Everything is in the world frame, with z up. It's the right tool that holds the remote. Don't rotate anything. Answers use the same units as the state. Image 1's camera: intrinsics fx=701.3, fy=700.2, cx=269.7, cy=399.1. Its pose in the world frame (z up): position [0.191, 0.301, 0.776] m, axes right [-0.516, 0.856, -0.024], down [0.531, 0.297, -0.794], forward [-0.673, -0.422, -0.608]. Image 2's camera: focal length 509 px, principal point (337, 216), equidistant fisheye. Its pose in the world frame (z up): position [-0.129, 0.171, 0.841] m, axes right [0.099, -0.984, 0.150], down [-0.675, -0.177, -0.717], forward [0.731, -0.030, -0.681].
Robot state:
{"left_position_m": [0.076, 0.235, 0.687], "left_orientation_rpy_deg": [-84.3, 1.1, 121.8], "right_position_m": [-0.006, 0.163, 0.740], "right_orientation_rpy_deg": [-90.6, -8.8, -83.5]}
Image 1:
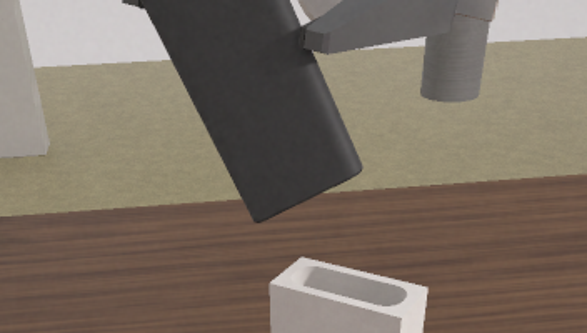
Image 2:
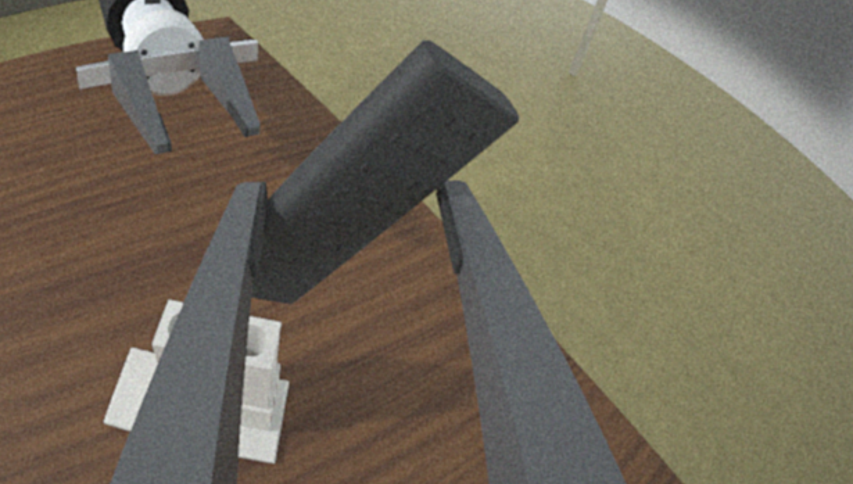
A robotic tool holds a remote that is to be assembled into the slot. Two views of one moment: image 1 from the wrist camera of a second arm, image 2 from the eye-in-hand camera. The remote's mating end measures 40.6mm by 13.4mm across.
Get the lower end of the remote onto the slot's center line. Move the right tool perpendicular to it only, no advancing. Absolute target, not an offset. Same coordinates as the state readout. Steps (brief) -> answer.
Now at [-0.006, 0.163, 0.740]
Move by [-0.005, 0.014, 0.000]
x: -0.006 - 0.005 = -0.011
y: 0.163 + 0.014 = 0.177
z: 0.740 + 0.000 = 0.740
Answer: [-0.011, 0.177, 0.740]

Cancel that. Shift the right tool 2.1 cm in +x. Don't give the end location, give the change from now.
[0.021, 0.000, 0.000]
